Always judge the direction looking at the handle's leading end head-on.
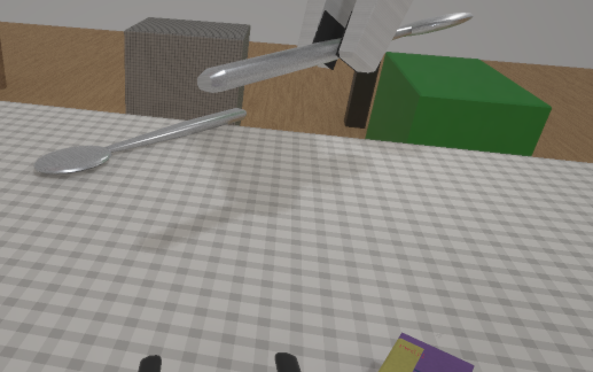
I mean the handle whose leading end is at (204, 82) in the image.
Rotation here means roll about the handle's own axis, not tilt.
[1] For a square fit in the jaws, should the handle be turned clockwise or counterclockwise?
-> Clockwise
